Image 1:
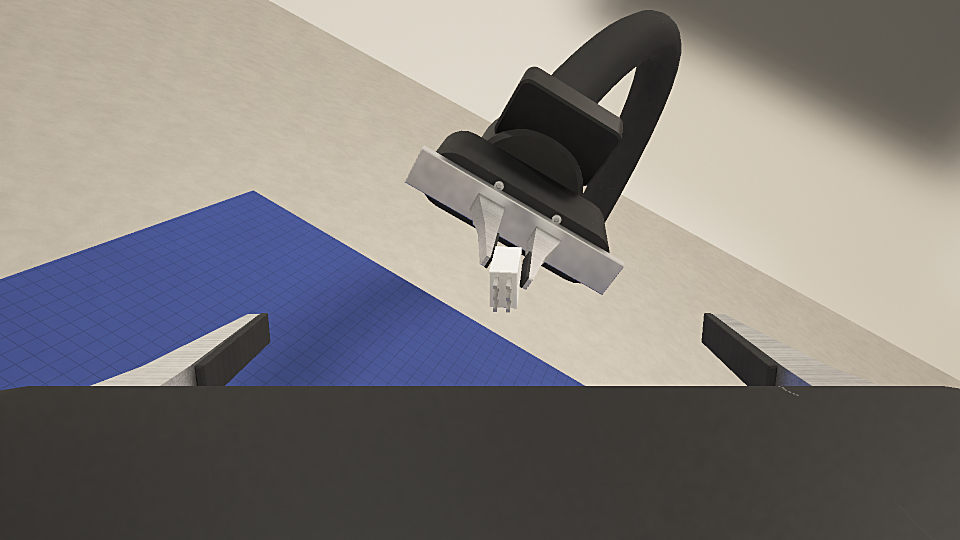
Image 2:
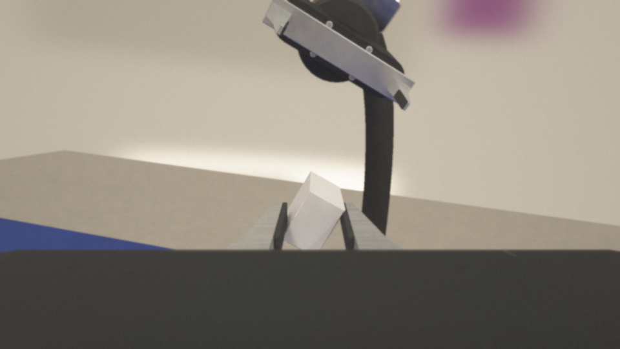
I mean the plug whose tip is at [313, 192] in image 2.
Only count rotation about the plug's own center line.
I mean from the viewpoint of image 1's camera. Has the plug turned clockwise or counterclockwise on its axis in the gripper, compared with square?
Counterclockwise

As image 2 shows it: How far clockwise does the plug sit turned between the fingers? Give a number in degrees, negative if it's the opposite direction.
30

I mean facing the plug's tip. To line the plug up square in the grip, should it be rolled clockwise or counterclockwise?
Clockwise

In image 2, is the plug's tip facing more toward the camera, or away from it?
Away

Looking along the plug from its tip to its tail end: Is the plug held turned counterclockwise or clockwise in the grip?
Counterclockwise
